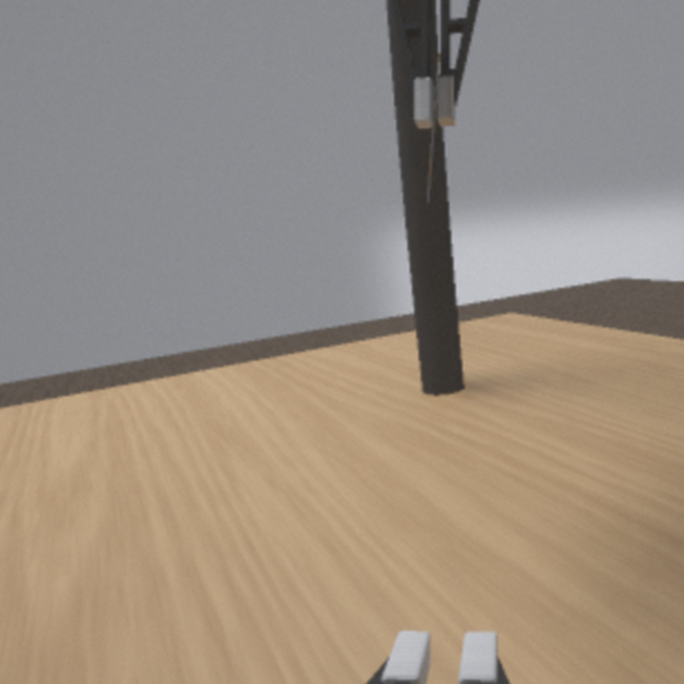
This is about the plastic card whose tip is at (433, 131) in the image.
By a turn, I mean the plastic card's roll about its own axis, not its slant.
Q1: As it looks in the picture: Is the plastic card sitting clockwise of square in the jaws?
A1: Yes
